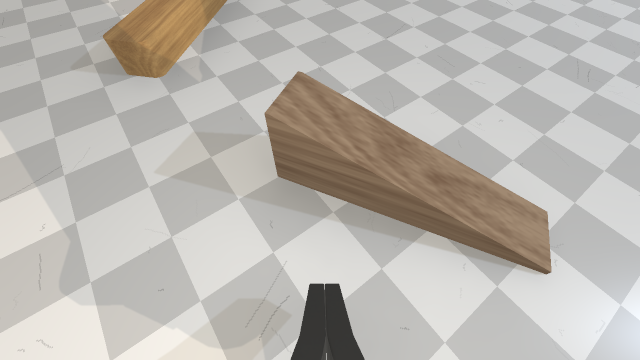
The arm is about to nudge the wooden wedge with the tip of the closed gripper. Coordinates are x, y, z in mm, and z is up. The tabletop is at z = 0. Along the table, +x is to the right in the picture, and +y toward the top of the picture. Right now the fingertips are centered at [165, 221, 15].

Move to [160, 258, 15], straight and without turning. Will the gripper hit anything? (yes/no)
no

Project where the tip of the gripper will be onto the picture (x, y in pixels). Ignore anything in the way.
[309, 197]

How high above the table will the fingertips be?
15 mm
